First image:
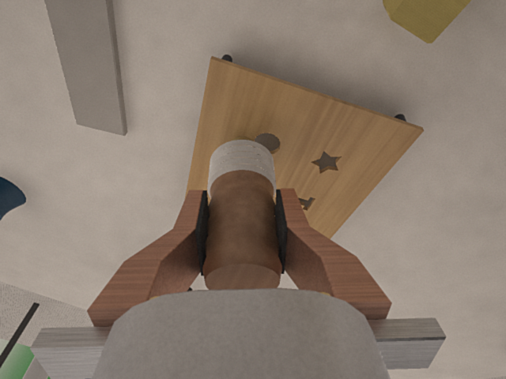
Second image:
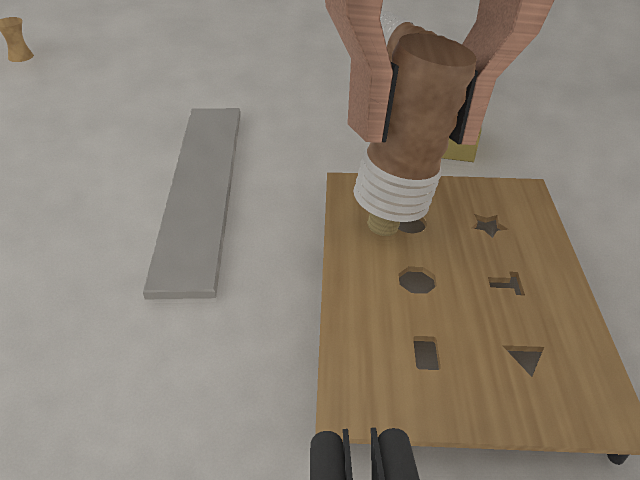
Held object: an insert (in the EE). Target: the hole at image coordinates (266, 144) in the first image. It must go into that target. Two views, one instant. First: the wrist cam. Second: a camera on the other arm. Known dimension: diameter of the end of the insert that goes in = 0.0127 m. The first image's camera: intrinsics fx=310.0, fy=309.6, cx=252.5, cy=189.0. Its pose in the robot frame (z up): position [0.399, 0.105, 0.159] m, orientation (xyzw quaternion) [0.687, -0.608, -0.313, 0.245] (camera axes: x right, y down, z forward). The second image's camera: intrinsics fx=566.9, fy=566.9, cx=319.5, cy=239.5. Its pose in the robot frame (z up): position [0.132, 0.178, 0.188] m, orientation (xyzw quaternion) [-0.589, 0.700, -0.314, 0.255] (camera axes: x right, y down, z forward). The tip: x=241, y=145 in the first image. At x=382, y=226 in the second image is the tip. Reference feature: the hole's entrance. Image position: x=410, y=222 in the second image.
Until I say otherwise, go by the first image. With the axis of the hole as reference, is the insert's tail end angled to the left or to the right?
right
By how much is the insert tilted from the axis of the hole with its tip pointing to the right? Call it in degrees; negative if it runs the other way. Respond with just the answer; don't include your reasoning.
-9
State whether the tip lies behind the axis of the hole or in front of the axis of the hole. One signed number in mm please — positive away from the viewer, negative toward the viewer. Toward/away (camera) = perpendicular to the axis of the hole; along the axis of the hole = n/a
3.3
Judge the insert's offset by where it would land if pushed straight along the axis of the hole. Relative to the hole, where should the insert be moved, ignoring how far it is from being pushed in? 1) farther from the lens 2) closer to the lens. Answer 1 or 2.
2
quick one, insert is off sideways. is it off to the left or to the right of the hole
to the left
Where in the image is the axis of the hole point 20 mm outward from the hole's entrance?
x=262, y=171
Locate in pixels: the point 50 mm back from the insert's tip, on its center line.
x=242, y=224
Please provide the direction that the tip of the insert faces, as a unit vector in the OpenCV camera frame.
[-0.03, -0.73, 0.69]
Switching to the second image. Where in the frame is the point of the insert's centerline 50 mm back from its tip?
x=416, y=117
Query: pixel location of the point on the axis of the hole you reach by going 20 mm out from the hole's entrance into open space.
x=416, y=183
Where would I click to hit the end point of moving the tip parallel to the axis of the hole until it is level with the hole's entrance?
x=382, y=228
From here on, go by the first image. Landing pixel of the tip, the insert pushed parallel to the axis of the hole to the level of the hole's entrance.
x=242, y=144
